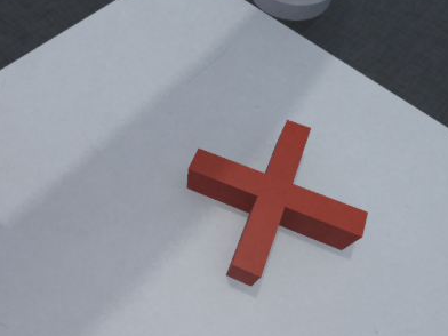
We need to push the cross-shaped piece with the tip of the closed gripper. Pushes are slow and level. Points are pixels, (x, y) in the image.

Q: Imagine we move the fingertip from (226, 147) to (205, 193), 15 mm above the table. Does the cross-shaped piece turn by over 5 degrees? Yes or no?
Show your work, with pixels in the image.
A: In the image, it goes mostly down.
The center of mass is at (269, 199).
The push's line passes left of the center of mass.
Pushing down, left of the center of mass, turns it counterclockwise.
Answer: Yes
